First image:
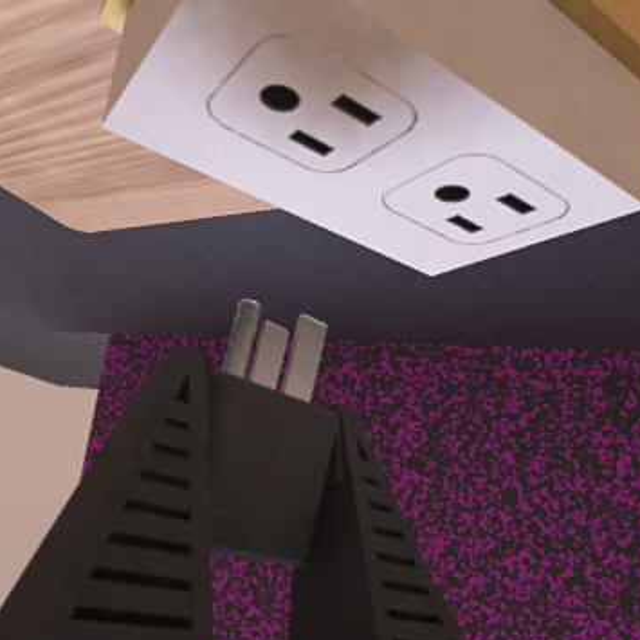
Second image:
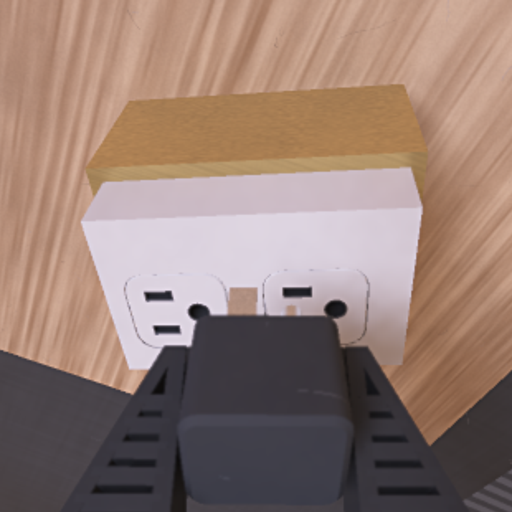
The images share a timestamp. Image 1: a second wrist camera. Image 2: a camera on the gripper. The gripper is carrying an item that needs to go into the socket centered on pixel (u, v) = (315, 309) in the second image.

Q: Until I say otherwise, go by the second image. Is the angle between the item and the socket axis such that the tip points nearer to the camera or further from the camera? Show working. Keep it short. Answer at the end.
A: Tip at (266, 312)
30 mm back along its center line: (265, 399)
If it were straight, that would be at (257, 405)
The difference has a component of 5.7 px nearer to the camera
At about 3.49 px/mm, that's 5.7 / 3.49 = 1.6 mm
Its tail end leans asin(1.6 / 30) = 3° that way, so its tip points further from the camera
Answer: Further
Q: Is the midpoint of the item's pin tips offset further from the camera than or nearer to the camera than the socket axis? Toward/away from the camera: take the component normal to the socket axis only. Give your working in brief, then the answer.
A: The second image: tip at (266, 312), socket at (315, 309)
The first image: tip at (274, 313), socket at (308, 114)
Let g be the gap along the axis, d the offset away from the second image's camera, and s the offset to the right in the second image
s ≈ -12.9 mm
In the second image it looks 0.3 mm out along the axis: 0.61 g + 0.79 d + 0.05 s = 0.3
In the first image it looks 36.4 mm out along the axis: 0.83 g - 0.47 d - 0.31 s = 36.4
Solving: g = 27.6 mm, d = -20.1 mm
Answer: Nearer
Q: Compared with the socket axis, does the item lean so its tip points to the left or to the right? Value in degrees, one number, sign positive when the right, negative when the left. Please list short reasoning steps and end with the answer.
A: Tip at (266, 312)
30 mm back along its center line: (265, 399)
If it were straight, that would be at (257, 405)
The difference has a component of 8.0 px to the right
At about 5.09 px/mm, that's 8.0 / 5.09 = 1.6 mm
Its tail end leans asin(1.6 / 30) = 3° that way, so its tip points to the left
Answer: -3
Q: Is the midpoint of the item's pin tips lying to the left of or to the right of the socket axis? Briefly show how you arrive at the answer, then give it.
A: Tip at (266, 312), socket at (315, 309)
Gap along the axis ≈ 27.7 mm
Pushed straight in, it lands at (271, 249)
Its miss has a component of 45.9 px to the left
Scale that way ≈ 3.55 px/mm
Offset = 45.9 / 3.55 = 12.9 mm
Answer: Left
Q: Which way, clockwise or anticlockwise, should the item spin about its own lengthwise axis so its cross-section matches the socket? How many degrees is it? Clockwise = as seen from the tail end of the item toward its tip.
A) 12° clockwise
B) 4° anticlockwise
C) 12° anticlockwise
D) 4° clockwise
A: B
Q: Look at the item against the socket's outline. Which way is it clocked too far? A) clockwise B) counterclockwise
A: A
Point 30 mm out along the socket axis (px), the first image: (280, 282)
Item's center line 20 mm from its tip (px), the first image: (250, 409)
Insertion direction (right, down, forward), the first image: [0.16, -0.98, 0.14]
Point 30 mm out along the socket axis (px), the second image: (316, 381)
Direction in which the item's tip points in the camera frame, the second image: [0.01, -0.66, 0.75]
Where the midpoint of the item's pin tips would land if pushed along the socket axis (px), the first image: (296, 186)
